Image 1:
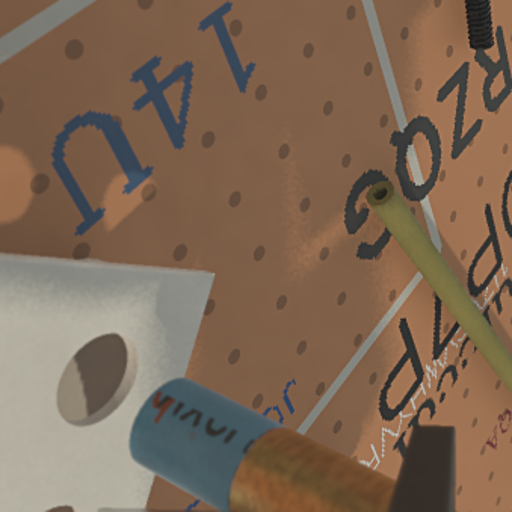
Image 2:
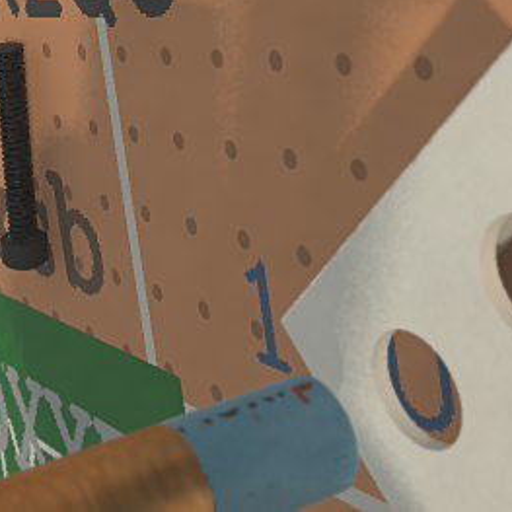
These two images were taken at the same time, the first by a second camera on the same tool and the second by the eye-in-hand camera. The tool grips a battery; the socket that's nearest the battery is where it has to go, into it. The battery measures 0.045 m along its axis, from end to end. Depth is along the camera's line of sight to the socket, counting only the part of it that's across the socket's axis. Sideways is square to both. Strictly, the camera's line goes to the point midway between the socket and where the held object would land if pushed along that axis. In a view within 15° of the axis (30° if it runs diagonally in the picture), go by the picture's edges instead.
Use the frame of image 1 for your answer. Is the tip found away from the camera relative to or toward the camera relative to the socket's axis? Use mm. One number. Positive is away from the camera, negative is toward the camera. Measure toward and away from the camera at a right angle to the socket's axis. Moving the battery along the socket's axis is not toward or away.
0.0
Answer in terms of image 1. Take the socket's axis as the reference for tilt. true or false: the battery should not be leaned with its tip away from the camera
false
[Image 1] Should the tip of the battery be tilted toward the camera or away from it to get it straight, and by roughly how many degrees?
Away from the camera, 1.6°
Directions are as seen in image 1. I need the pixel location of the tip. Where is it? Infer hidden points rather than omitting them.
[164, 420]
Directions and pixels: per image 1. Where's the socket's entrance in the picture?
[99, 379]
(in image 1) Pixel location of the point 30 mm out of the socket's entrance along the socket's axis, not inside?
[280, 467]
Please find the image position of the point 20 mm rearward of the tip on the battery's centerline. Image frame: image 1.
[294, 489]
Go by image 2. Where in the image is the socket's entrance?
[415, 389]
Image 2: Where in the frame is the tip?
[320, 431]
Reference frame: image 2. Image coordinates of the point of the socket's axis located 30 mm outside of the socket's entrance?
[155, 498]
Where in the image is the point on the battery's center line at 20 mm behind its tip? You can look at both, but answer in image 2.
[136, 502]
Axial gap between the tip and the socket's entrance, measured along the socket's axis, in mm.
12.5 mm
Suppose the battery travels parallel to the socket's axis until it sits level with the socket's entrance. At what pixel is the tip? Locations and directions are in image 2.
[421, 389]
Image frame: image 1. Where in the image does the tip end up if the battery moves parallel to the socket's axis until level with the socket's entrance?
[94, 386]
